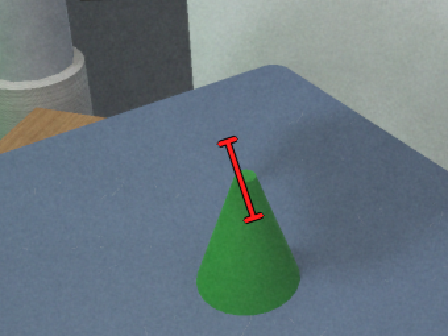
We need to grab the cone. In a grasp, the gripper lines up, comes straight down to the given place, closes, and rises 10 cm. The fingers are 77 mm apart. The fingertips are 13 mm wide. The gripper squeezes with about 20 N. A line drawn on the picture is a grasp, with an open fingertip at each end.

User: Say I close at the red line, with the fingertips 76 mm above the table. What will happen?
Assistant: It's held firmly, and lifts cleanly.
